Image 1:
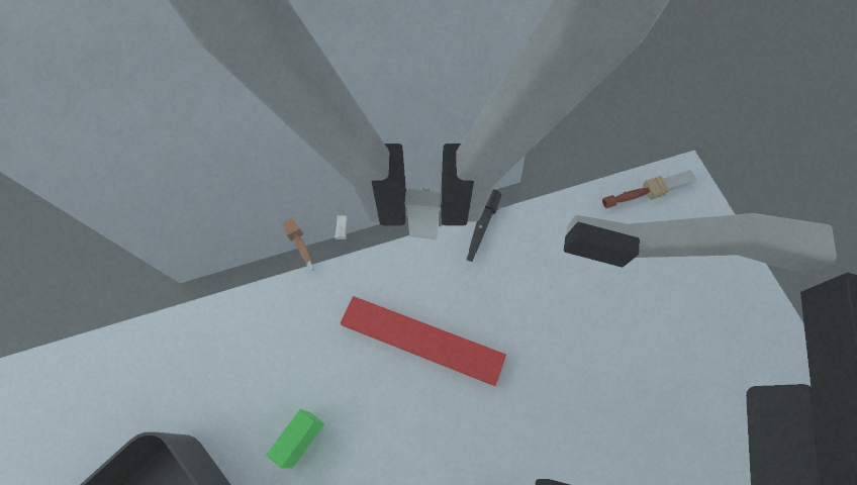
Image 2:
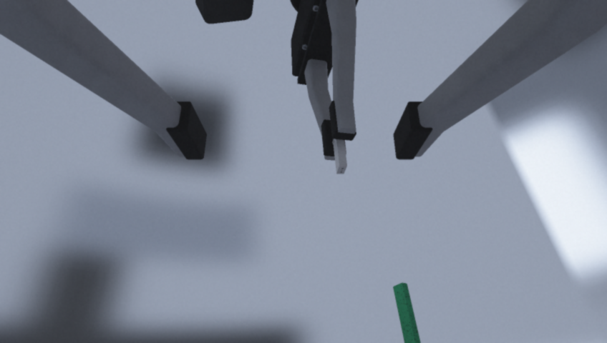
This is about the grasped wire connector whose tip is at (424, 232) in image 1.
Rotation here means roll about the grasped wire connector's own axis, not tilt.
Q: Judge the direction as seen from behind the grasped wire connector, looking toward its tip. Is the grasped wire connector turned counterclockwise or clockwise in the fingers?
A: Clockwise

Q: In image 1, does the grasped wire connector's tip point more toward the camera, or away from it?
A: Away
